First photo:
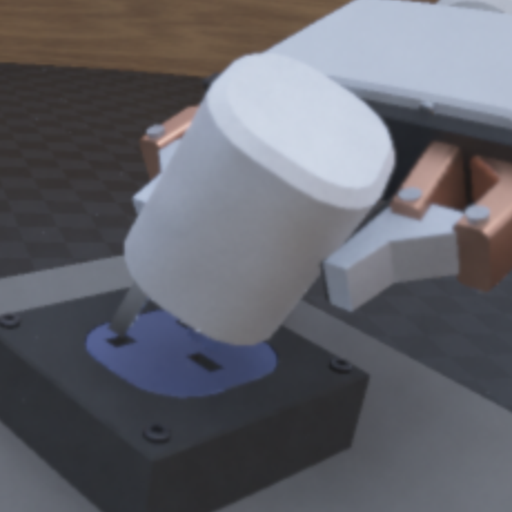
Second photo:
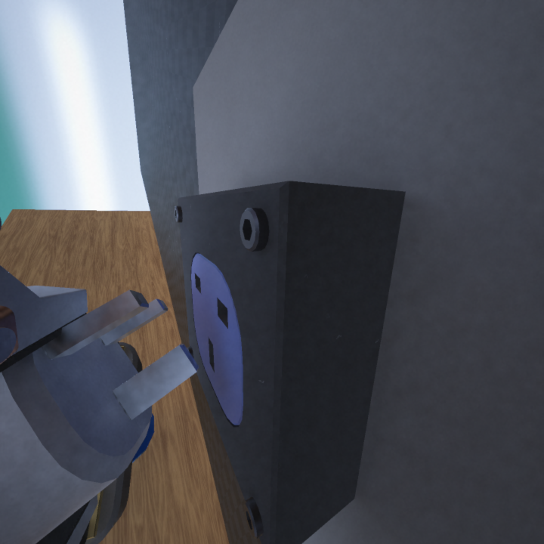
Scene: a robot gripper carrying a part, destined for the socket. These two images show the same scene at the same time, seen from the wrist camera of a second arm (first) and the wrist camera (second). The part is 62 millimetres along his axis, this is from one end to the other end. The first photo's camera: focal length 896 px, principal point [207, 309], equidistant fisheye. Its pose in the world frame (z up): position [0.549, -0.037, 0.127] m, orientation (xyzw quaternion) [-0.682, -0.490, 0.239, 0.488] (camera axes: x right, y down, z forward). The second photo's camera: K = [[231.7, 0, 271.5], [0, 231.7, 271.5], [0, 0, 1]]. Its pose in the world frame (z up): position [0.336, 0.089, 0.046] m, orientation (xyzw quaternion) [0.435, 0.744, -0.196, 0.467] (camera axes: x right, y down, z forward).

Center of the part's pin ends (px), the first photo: [176, 322]
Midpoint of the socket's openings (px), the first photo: [183, 348]
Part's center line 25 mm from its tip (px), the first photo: [224, 248]
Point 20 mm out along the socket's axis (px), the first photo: [195, 269]
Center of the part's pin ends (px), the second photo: [174, 331]
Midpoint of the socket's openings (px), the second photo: [210, 329]
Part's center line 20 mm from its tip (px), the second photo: [96, 383]
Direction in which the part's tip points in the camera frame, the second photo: [0.79, -0.53, 0.30]
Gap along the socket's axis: 8 mm
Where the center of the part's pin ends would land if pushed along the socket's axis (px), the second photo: [205, 324]
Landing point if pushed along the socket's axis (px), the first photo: [171, 353]

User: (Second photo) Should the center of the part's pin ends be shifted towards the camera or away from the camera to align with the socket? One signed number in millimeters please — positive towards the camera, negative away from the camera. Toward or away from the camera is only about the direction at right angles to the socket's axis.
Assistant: 4

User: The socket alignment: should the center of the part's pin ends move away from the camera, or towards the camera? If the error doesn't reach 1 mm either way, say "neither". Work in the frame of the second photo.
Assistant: Towards

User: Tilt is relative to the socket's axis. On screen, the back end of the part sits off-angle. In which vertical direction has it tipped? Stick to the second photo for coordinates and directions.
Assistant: Down

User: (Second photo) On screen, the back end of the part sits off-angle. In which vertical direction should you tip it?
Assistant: Up

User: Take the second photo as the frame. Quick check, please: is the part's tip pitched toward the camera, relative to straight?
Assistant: Yes

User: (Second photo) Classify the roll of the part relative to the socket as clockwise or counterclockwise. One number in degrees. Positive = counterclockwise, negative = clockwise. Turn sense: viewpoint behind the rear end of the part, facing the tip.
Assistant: 30.2

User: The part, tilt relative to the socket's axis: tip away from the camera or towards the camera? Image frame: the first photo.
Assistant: Away

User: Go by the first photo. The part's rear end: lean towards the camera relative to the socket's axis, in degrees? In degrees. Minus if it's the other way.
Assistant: 20.2

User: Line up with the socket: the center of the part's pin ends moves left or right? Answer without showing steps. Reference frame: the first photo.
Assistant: Right

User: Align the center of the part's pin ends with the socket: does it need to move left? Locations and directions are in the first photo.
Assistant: No
